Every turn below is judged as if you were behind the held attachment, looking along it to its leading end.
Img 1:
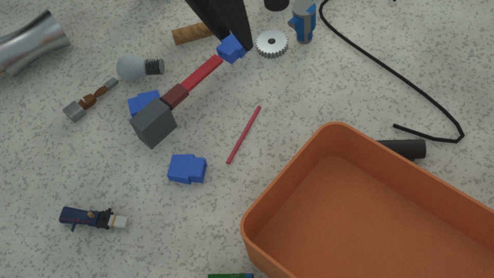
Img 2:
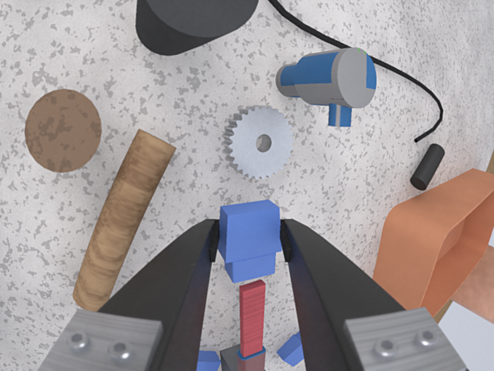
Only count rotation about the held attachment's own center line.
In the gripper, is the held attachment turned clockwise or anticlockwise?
anticlockwise
